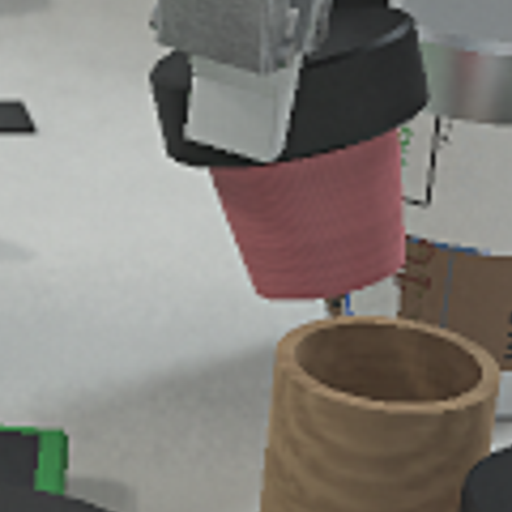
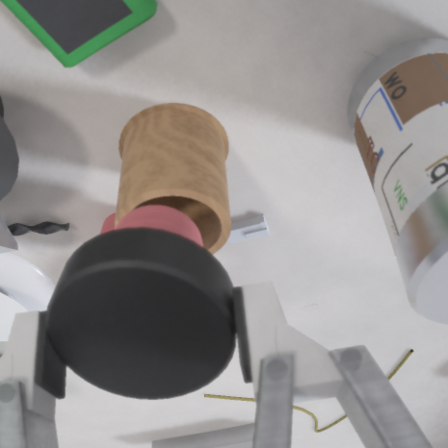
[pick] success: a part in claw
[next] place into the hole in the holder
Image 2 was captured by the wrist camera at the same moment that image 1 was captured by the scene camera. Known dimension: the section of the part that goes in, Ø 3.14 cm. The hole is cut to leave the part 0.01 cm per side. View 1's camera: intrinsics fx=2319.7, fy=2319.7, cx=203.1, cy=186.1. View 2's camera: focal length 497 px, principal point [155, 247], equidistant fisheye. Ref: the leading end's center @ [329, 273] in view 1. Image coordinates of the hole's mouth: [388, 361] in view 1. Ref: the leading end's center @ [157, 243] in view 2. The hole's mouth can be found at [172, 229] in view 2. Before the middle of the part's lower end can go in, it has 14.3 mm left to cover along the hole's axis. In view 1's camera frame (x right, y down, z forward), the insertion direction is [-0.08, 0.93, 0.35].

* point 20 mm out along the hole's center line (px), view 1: [401, 251]
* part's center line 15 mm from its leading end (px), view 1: [311, 188]
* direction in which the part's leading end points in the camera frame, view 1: [0.21, 0.94, 0.25]
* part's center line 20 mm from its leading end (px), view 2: [149, 286]
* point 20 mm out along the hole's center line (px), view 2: [172, 280]
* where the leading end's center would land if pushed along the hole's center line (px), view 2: [159, 207]
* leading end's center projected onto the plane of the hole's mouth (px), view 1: [321, 351]
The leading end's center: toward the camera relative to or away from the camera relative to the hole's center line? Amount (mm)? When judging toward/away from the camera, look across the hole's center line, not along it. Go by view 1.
0.9 mm away
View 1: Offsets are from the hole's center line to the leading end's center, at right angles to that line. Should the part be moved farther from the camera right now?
No
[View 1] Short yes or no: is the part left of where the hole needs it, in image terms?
Yes
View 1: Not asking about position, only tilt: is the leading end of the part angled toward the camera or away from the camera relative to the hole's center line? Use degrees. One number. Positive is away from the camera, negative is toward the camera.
-4
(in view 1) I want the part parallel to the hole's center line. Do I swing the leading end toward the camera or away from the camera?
away
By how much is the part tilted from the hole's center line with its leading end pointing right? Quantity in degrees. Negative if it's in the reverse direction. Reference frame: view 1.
18
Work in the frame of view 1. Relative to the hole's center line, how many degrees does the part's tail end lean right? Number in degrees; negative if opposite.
-18
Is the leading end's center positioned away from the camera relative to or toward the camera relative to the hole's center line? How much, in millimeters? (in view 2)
10.4 mm toward
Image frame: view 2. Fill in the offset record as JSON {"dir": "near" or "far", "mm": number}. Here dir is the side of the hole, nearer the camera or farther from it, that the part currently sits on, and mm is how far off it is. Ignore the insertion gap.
{"dir": "near", "mm": 10.4}
